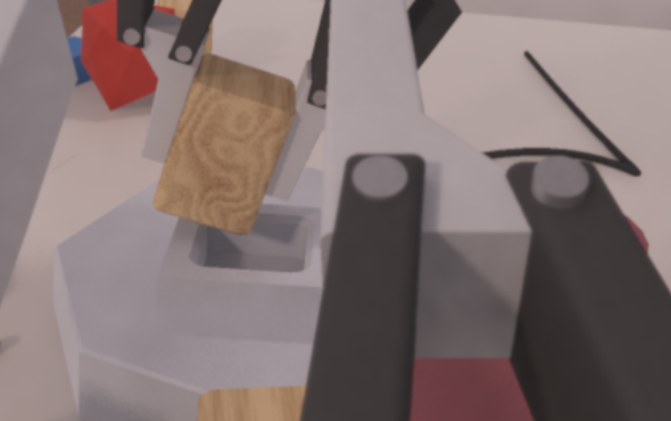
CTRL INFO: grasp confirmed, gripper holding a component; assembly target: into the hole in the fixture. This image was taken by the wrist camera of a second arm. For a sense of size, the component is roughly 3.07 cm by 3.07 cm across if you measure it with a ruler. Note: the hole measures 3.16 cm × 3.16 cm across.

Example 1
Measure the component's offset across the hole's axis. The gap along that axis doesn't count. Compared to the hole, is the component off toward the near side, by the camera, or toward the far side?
Toward the far side, 11.3 mm.
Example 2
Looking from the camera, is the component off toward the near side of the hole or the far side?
Far side
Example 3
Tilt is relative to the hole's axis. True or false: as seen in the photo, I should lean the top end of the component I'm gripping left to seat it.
True
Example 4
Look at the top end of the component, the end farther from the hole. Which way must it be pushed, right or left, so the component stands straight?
Left
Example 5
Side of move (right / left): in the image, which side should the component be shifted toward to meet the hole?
Right
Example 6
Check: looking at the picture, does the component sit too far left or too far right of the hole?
Too far left
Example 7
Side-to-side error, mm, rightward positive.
-15.5 mm
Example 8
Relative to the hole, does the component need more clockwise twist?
Yes.
